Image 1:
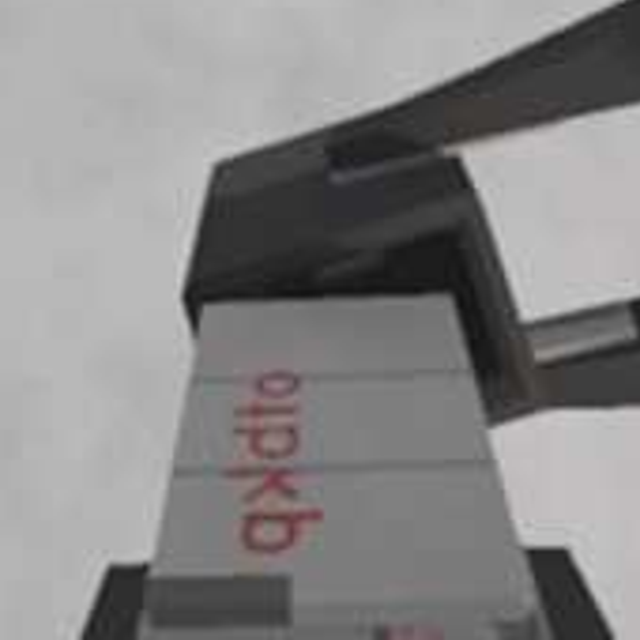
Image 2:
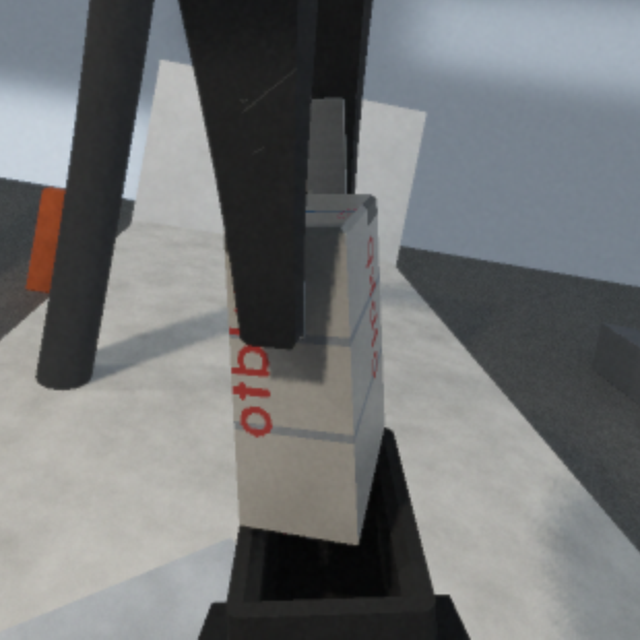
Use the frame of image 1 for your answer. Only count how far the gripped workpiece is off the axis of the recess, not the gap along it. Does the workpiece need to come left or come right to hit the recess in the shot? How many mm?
Right, 4.4 mm

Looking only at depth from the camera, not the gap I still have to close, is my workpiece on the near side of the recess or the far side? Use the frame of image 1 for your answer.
It's on the far side.

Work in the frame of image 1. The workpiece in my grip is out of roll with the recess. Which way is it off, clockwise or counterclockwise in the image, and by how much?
Clockwise, by 15°.

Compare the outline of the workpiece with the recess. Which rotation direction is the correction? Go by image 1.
Counterclockwise
